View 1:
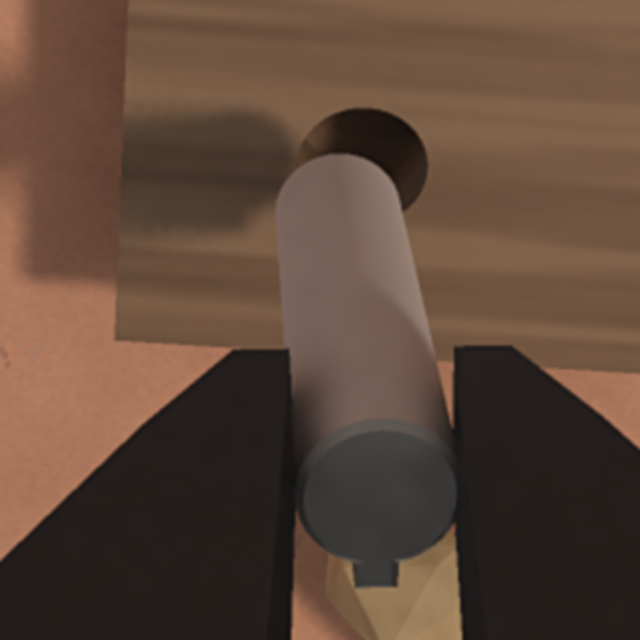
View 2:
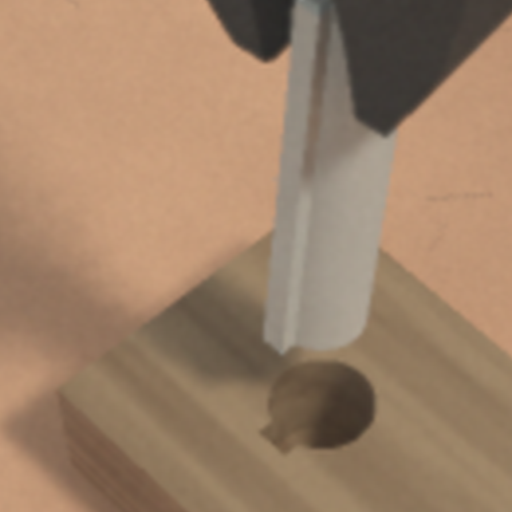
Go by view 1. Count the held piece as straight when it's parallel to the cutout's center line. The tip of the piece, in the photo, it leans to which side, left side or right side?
left
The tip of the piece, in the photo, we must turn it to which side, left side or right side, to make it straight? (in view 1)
right
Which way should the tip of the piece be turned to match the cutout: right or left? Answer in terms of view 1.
Right
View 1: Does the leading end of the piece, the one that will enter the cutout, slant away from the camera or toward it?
away
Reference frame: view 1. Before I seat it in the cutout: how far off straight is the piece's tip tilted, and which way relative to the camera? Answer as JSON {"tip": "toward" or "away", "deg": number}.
{"tip": "away", "deg": 5}
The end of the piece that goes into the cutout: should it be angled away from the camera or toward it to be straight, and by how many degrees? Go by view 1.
Toward the camera, 5°
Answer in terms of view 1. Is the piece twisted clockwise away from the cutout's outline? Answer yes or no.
No
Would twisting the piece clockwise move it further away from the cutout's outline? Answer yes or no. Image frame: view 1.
No
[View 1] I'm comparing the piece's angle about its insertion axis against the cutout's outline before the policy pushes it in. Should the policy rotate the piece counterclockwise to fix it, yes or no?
No.
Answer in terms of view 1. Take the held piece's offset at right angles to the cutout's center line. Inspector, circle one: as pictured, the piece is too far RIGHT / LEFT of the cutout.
Left
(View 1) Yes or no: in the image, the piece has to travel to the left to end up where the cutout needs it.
No
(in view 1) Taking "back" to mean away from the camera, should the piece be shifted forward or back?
back
